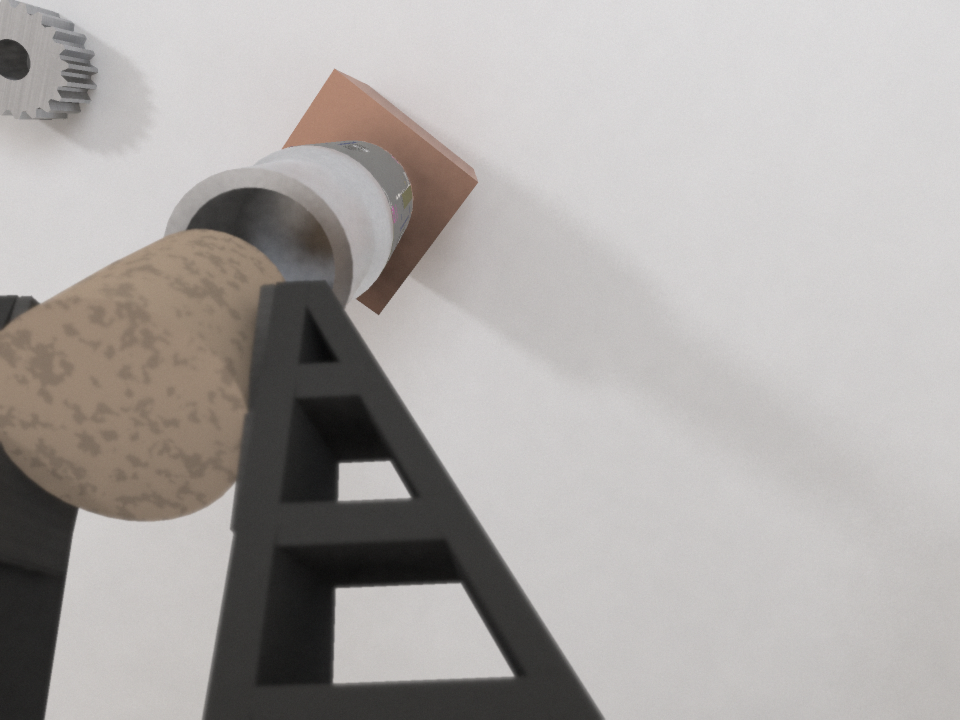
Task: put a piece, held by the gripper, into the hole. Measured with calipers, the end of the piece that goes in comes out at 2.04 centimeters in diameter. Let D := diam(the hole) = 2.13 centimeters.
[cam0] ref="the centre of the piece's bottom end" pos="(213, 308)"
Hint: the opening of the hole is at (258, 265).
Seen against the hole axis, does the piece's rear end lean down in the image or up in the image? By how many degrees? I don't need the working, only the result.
Down, 8 deg
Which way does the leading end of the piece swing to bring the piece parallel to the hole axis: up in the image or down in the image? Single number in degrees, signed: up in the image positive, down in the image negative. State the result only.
-8
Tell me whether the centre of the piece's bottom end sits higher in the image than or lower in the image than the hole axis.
Lower
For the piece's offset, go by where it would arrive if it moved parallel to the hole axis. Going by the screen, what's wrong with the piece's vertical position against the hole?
It's low
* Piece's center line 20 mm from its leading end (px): (137, 396)
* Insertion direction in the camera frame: [-0.02, -0.31, 0.95]
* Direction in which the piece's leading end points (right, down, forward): [-0.01, -0.45, 0.89]
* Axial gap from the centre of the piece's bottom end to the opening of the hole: 19.2 mm
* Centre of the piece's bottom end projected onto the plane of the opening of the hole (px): (259, 274)
